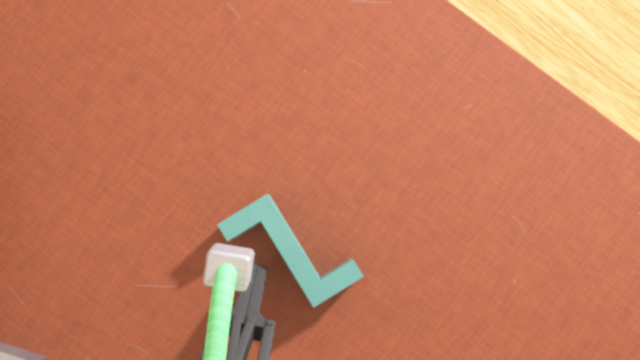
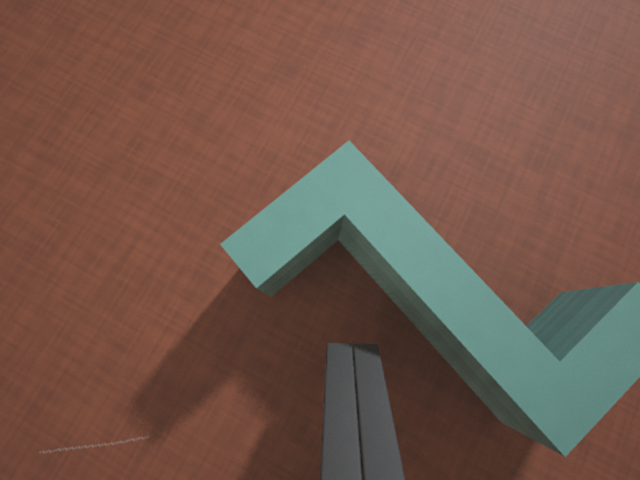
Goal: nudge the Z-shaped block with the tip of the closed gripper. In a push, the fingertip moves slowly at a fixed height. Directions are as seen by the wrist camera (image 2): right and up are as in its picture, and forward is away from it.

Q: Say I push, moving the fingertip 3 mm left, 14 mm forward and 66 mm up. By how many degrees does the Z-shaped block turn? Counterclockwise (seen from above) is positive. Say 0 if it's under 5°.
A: -26

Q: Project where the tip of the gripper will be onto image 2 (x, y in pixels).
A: (339, 161)

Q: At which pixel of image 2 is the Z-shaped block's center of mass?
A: (430, 290)

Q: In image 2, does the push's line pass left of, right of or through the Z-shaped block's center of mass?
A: Left of it
